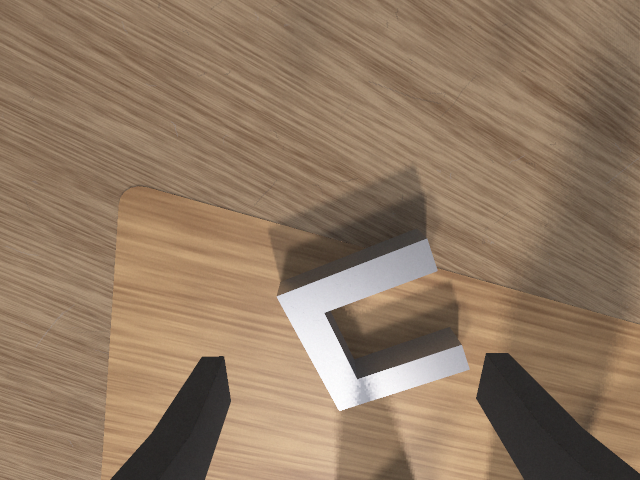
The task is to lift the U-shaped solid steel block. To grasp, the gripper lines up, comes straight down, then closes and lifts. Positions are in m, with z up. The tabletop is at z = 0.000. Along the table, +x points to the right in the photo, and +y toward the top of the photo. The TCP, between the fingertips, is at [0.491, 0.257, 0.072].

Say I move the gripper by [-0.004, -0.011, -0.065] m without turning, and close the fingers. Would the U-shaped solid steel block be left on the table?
No

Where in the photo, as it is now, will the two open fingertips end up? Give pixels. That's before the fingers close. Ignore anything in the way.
[260, 294] and [399, 292]
